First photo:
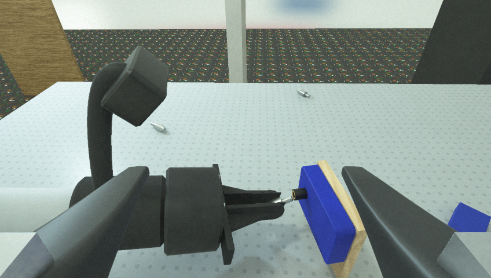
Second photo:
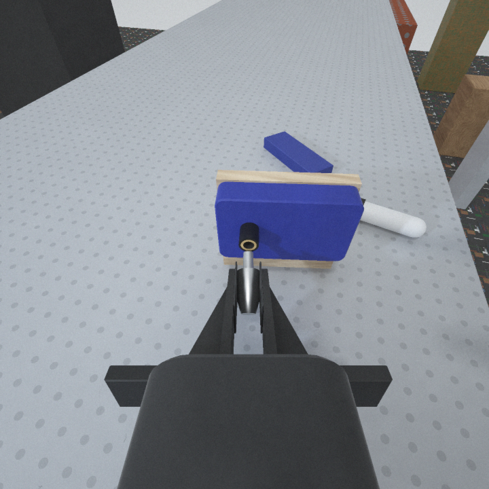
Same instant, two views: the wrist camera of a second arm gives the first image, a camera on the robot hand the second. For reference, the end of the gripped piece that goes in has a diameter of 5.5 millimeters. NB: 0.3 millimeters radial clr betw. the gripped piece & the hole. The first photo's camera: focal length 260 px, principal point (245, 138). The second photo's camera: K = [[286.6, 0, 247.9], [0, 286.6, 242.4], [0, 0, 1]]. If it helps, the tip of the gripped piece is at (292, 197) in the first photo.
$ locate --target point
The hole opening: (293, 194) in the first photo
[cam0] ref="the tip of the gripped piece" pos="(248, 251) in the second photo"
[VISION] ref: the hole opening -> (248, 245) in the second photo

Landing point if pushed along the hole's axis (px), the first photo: (293, 197)
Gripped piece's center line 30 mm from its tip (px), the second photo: (248, 307)
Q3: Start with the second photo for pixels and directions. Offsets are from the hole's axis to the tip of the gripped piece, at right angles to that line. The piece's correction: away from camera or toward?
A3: Toward the camera.
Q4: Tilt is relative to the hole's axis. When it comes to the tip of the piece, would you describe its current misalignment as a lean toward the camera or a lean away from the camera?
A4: Toward
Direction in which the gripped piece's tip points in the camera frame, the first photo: [0.92, -0.40, -0.04]
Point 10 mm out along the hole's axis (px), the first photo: (283, 196)
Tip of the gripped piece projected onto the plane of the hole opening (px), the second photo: (248, 250)
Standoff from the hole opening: 1 mm
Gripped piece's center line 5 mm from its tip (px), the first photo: (287, 199)
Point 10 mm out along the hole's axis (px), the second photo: (247, 259)
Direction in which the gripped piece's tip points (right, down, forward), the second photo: [0.00, -0.92, 0.38]
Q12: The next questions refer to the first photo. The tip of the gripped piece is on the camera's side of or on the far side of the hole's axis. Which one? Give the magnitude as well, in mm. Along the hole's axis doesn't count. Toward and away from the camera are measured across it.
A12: Far side, 3 mm
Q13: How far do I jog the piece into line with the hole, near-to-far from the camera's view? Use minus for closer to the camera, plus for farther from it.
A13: -3 mm
